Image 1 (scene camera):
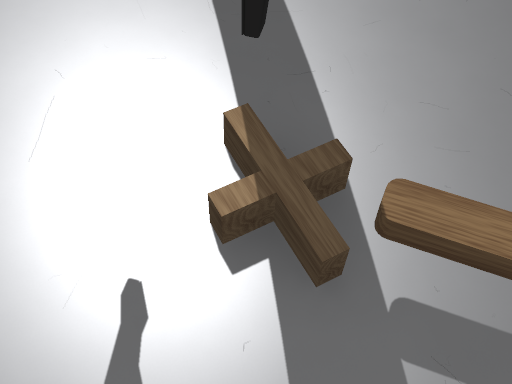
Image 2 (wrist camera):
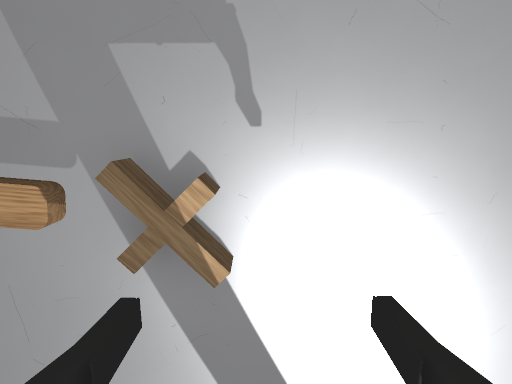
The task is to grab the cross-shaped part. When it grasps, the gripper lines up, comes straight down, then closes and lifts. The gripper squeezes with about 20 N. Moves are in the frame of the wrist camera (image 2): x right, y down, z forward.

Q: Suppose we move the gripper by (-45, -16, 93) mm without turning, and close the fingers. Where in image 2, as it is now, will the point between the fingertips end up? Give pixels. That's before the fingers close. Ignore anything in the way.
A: (184, 225)

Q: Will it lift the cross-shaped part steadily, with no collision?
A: Yes.

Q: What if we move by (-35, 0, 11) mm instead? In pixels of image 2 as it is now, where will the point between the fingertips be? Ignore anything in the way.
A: (155, 298)
